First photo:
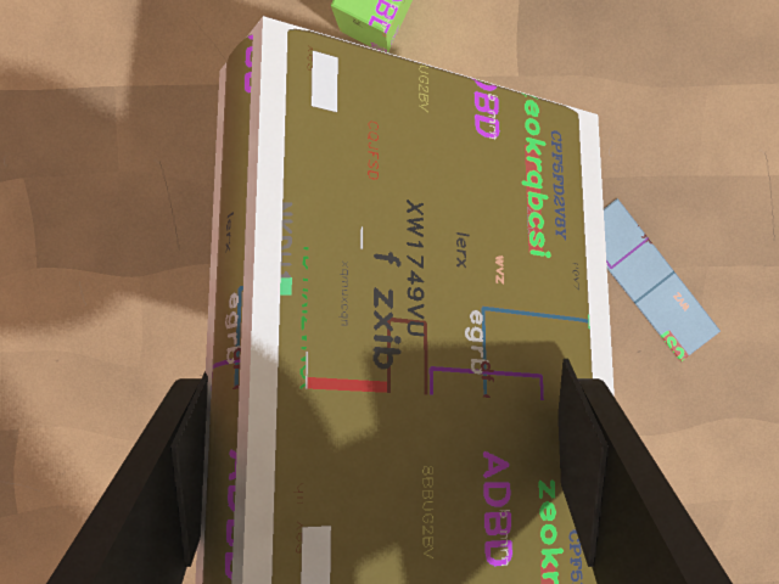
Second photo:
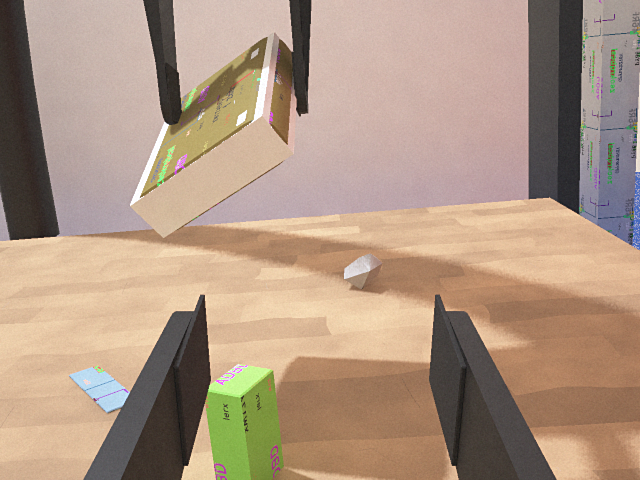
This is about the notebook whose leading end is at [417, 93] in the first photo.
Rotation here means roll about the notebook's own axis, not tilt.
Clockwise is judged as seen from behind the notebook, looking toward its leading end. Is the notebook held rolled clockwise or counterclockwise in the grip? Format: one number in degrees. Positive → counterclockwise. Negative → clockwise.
-30.5
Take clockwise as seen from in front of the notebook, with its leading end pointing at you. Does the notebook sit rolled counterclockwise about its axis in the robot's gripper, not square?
Yes
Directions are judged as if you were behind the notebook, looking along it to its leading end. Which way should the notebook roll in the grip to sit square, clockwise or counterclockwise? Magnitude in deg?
30.5 degrees counterclockwise
